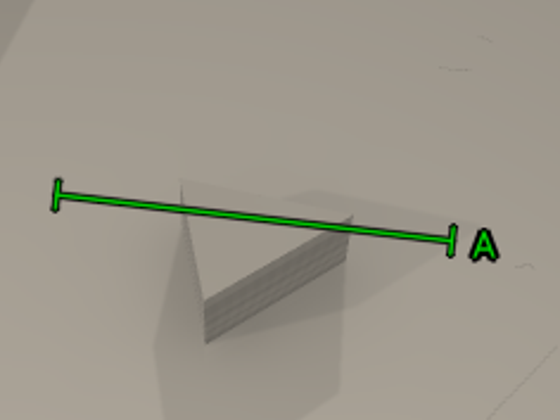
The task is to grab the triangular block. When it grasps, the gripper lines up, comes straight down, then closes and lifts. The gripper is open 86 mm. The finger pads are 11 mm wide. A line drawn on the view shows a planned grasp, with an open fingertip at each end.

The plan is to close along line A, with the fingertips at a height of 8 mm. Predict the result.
It's held firmly, and lifts cleanly.
